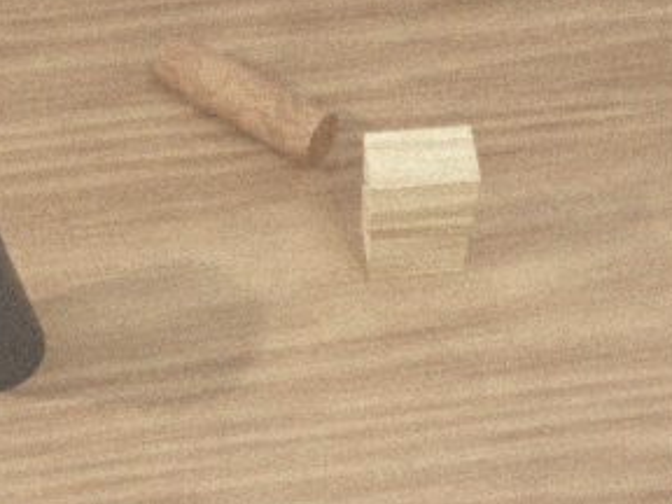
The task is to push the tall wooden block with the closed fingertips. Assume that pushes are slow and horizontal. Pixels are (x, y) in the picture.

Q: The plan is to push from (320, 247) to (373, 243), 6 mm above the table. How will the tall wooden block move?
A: It slides along with almost no turn.
